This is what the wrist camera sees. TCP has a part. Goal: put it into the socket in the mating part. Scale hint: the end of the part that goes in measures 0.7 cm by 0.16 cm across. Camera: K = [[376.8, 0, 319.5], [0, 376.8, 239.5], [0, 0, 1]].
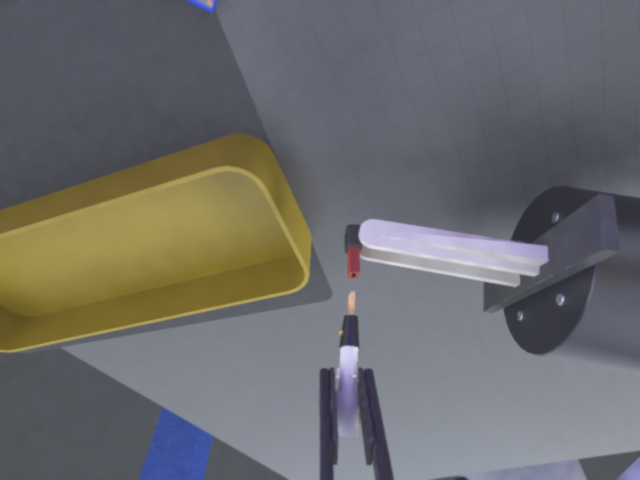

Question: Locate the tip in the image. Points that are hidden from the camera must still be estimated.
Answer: [352, 292]
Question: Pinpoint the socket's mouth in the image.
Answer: [353, 275]
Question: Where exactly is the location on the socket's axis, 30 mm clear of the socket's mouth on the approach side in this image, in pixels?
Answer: [354, 339]
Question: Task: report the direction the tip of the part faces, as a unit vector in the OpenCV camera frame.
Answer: [0.09, -0.91, 0.41]
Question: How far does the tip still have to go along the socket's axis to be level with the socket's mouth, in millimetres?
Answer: 7.3 mm
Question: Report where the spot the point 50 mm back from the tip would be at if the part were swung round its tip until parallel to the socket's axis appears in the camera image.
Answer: [352, 406]
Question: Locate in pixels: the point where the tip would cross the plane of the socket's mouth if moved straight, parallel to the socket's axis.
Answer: [352, 277]
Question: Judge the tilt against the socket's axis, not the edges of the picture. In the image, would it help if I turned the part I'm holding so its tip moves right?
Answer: No
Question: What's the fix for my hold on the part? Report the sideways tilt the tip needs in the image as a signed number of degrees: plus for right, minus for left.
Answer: -3°
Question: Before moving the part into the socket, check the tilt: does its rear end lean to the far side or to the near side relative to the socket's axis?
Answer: Near side
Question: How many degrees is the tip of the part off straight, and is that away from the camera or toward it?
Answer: 2°, away from the camera
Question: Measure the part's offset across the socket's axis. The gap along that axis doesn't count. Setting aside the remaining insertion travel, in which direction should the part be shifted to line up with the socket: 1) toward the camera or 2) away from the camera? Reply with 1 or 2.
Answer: 1
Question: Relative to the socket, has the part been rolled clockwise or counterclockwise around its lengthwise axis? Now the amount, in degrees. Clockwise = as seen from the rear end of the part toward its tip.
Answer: Unclear from this view: somewhere between 30° clockwise and 2° counterclockwise. I'd look again from closer, or from another side.
